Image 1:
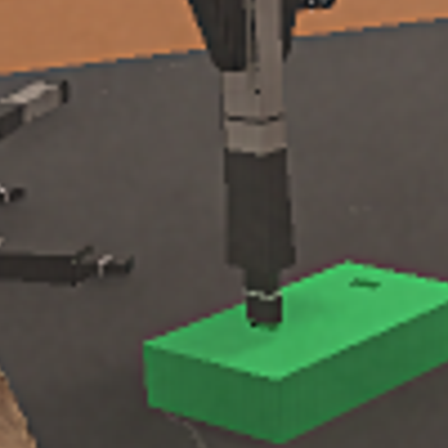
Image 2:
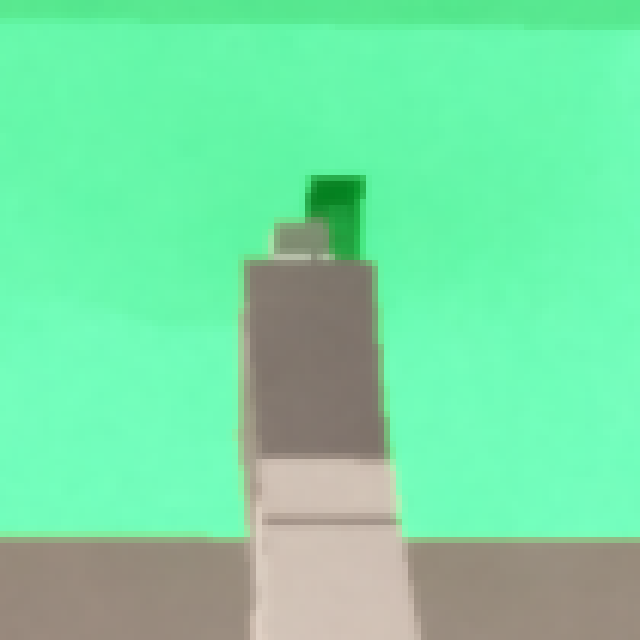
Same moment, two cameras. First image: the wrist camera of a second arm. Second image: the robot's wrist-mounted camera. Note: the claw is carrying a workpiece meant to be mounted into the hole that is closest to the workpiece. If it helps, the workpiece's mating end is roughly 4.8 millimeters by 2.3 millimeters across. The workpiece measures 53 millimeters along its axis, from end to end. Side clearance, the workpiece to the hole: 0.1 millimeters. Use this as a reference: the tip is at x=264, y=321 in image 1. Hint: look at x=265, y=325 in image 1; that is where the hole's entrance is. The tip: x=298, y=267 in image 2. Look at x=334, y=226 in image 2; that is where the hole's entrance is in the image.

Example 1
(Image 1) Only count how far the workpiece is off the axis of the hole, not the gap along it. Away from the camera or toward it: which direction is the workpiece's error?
Toward the camera.
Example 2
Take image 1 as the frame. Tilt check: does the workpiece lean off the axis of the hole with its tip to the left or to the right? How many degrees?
0 deg
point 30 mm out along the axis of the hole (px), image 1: x=254, y=121
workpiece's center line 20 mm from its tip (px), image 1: x=256, y=185
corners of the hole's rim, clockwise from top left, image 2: x=306, y=173, x=365, y=174, x=361, y=277, x=303, y=277
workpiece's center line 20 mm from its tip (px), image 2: x=316, y=479
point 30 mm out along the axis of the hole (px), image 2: x=375, y=560
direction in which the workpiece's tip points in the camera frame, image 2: [-0.04, -0.32, 0.95]
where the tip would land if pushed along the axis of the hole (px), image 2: x=296, y=254
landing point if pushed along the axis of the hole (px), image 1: x=265, y=330
